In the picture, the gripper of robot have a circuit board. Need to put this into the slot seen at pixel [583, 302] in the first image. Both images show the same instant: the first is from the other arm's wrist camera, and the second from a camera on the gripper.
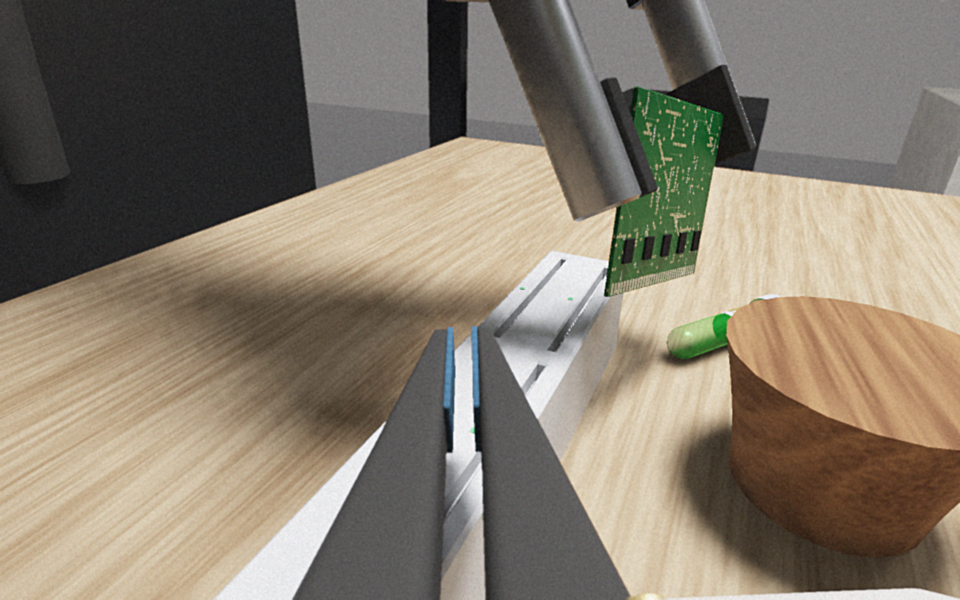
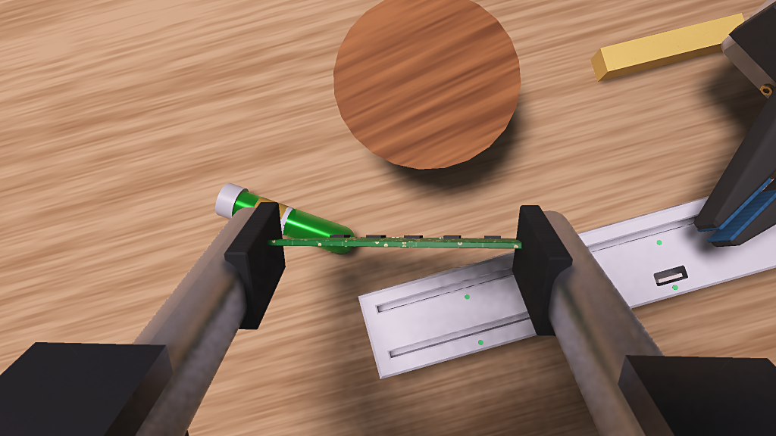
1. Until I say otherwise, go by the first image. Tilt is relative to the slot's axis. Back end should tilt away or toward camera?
toward
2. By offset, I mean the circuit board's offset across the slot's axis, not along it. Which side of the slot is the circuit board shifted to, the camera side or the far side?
The far side, 8 mm.
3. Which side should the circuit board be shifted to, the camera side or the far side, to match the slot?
The camera side, 8 mm.
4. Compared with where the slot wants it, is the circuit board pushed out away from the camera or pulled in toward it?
Pushed out
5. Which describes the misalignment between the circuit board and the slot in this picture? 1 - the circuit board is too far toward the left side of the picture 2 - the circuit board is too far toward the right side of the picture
2
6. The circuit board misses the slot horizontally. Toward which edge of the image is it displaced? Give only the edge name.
right
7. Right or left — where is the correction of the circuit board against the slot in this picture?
Left
